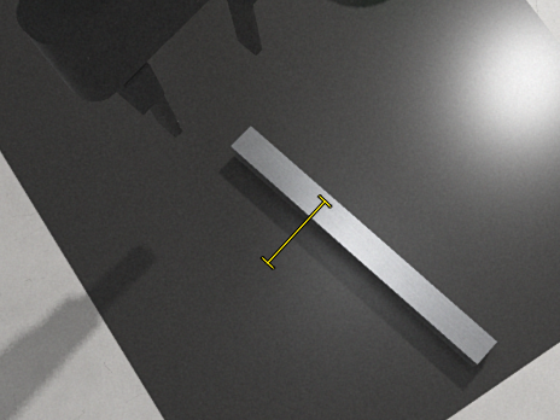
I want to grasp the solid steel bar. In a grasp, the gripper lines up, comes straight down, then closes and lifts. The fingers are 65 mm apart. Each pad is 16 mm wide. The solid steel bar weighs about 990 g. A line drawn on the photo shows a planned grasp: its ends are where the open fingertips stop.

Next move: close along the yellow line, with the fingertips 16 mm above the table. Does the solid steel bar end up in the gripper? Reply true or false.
false
